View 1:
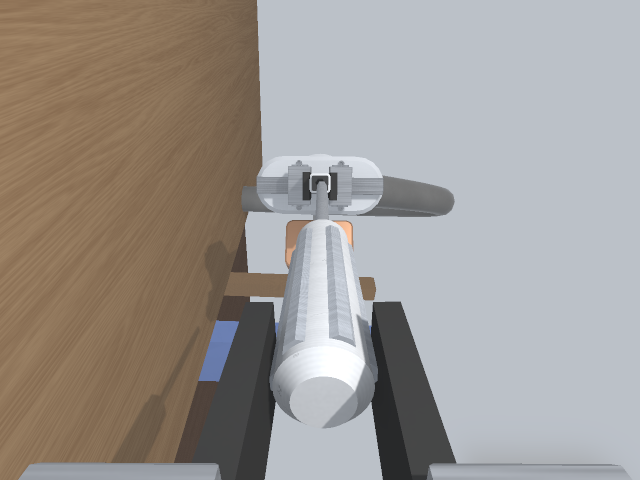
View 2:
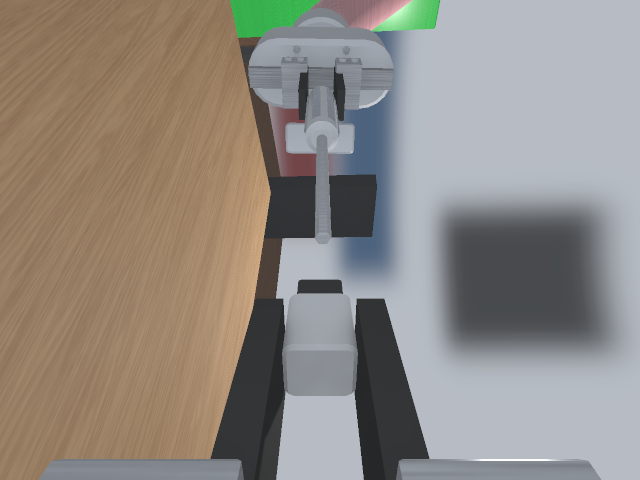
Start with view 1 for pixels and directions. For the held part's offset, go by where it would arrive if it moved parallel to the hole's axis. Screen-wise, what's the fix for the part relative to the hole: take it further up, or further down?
Take it further up on the screen.
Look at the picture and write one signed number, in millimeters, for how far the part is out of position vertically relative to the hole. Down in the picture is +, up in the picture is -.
+1.2 mm
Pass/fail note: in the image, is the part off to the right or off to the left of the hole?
Off to the right
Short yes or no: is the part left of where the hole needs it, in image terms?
No
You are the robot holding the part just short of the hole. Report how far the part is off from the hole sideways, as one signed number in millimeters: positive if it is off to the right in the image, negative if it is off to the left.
+1.0 mm
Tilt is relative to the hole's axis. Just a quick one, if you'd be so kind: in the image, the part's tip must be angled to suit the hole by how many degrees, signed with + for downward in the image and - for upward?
+13°
